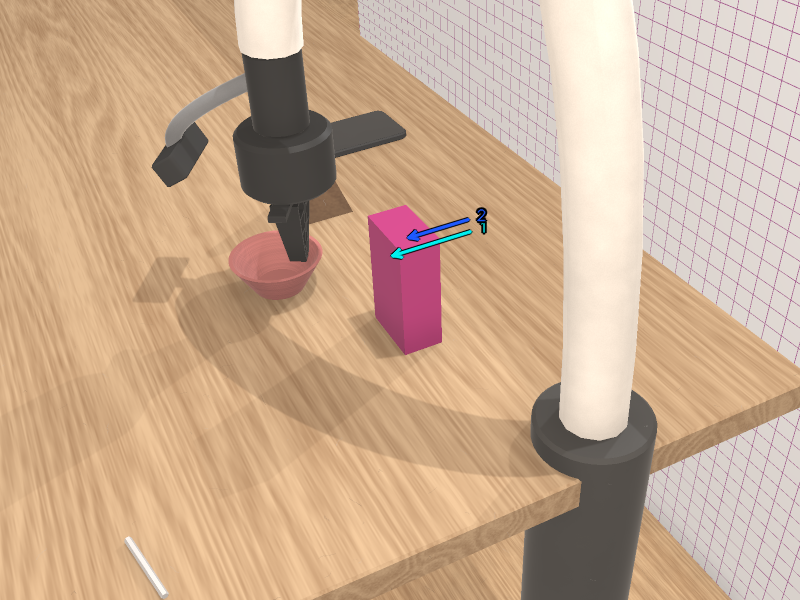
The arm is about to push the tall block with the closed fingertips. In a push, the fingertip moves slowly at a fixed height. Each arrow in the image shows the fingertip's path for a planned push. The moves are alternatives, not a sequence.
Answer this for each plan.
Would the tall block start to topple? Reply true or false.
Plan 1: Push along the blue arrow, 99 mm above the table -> true
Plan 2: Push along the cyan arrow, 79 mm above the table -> true
